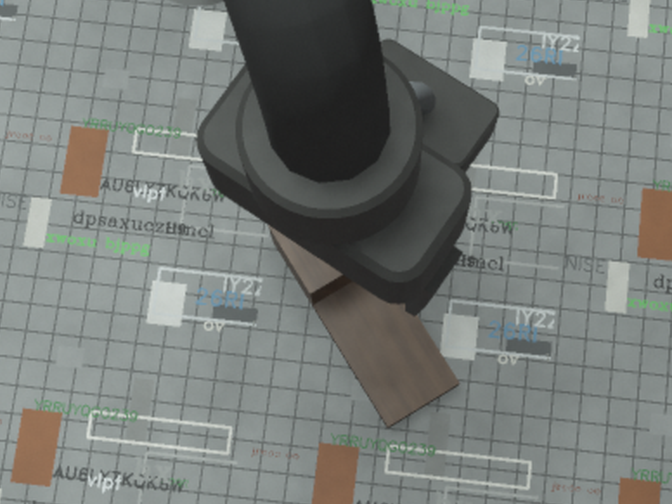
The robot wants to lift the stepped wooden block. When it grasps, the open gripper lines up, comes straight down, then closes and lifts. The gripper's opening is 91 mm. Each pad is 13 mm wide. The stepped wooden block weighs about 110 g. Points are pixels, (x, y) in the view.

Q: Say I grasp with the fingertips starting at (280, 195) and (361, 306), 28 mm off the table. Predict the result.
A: It's held firmly, and lifts cleanly.
